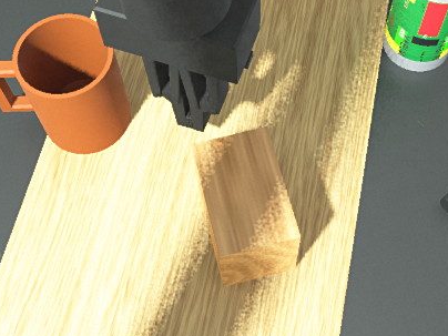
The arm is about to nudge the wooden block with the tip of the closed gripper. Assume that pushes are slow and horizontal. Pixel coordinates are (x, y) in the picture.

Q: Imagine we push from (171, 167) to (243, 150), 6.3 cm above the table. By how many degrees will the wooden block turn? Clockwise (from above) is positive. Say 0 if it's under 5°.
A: 43
